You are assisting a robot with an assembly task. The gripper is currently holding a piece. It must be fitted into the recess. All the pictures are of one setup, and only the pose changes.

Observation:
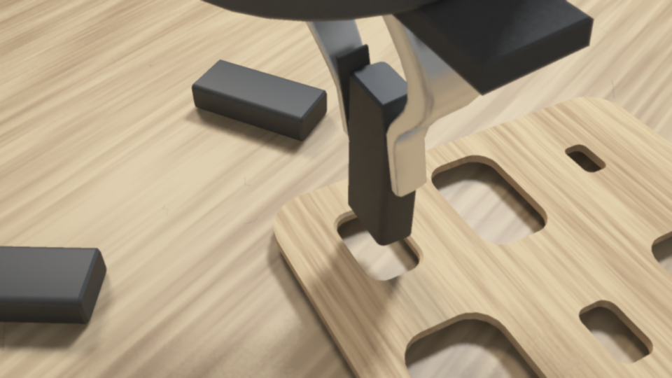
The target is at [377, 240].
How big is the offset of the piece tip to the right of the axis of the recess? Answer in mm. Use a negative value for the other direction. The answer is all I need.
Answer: 0
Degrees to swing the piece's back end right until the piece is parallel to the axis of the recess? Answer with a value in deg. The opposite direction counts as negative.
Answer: 0
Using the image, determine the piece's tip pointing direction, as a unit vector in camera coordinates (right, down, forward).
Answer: [0.00, 0.72, 0.70]

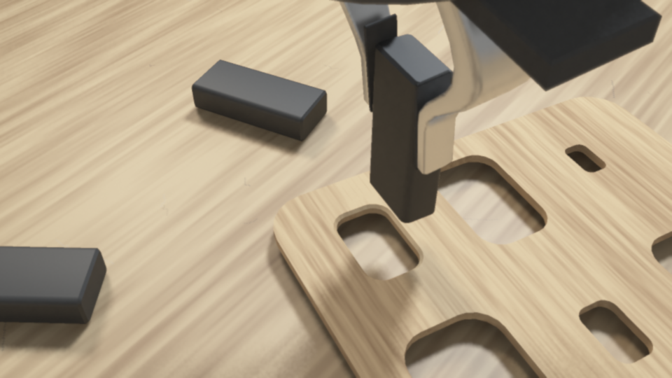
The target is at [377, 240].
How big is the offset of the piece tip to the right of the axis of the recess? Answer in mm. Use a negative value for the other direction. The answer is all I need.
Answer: 6
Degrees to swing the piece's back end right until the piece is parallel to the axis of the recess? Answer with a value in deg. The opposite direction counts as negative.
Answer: 0
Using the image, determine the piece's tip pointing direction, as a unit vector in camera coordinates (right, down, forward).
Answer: [0.00, 0.72, 0.70]

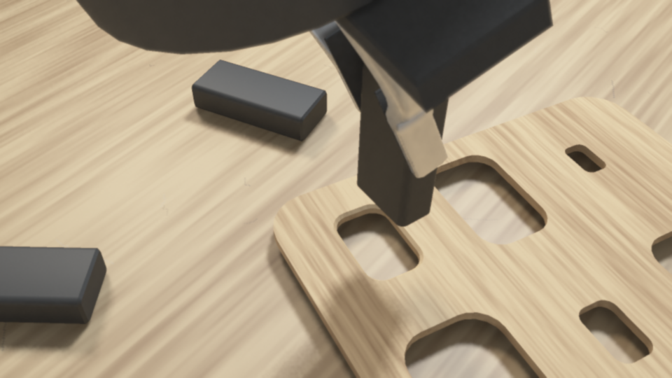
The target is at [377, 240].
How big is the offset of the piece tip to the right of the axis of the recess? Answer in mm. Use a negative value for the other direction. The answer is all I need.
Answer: 4
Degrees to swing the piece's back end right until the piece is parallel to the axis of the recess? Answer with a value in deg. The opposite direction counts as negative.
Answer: -1
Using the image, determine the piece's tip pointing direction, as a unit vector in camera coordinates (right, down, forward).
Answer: [-0.01, 0.70, 0.72]

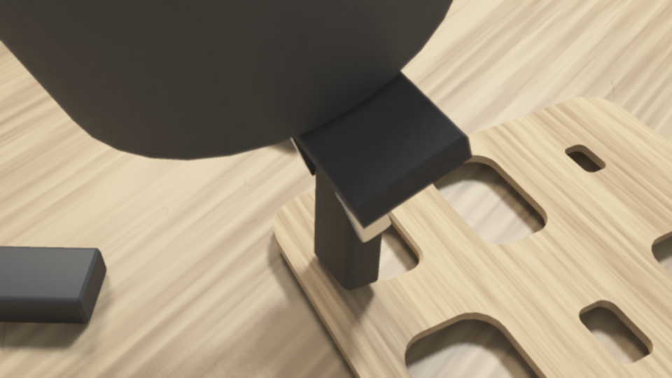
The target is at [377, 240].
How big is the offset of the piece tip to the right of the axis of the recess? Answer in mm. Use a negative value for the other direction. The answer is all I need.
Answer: -10
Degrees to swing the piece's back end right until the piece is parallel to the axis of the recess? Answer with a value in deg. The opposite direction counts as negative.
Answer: -1
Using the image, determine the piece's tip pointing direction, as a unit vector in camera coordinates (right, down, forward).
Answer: [-0.03, 0.84, 0.54]
